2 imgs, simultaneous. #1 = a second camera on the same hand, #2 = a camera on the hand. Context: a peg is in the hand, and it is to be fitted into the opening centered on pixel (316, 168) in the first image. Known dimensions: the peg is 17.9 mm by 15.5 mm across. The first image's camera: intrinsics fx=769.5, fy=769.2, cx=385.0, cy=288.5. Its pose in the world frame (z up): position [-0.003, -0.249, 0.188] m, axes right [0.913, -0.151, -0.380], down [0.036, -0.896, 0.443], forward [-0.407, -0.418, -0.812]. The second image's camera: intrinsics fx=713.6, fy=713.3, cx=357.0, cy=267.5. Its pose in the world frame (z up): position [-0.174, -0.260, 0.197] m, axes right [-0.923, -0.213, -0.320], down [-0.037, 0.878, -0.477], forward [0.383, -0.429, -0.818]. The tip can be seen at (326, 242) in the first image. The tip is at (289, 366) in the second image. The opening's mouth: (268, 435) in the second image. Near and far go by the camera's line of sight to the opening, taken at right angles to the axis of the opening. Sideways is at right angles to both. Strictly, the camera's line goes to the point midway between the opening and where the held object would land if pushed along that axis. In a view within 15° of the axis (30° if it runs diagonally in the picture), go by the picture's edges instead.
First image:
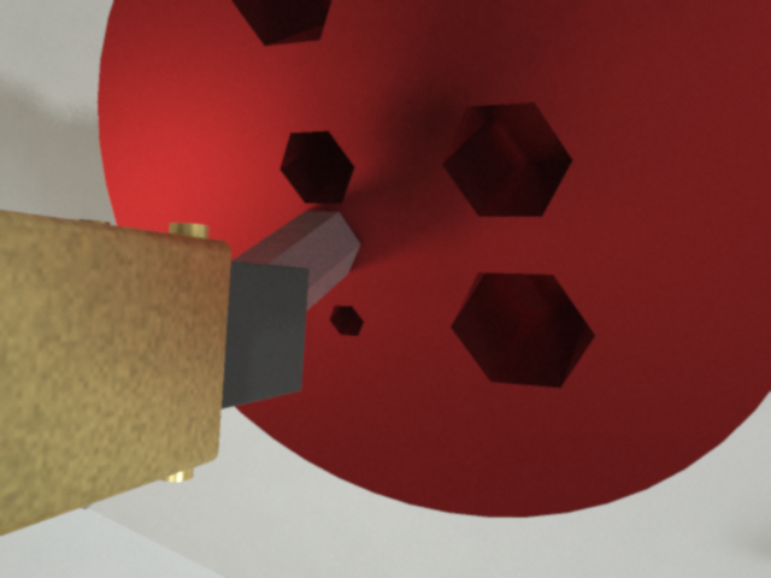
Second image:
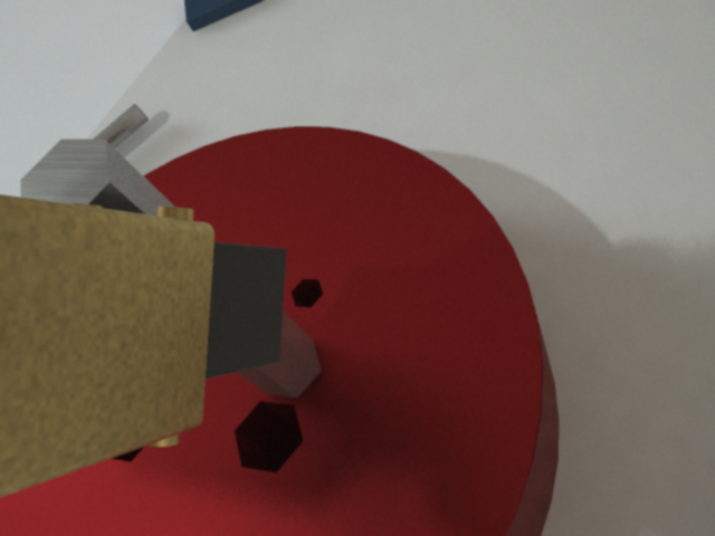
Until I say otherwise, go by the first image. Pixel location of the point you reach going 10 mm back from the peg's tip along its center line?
(306, 258)

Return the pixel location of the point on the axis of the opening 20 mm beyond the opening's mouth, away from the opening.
(272, 199)

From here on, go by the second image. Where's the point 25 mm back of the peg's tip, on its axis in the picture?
(245, 330)

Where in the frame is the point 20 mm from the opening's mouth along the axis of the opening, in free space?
(230, 410)

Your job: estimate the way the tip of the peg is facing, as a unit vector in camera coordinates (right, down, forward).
[0.32, 0.44, 0.84]

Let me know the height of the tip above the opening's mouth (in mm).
0.5

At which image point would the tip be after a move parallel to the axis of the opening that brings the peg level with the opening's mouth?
(290, 367)

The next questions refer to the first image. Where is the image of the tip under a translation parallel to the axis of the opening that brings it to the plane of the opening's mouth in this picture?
(327, 241)

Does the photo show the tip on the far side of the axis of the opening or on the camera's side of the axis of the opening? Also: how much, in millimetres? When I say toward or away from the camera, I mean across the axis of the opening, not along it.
10.5 mm to the far side

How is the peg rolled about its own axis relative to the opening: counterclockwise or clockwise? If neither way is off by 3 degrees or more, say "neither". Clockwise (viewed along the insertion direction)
neither

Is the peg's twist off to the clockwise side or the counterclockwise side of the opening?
clockwise
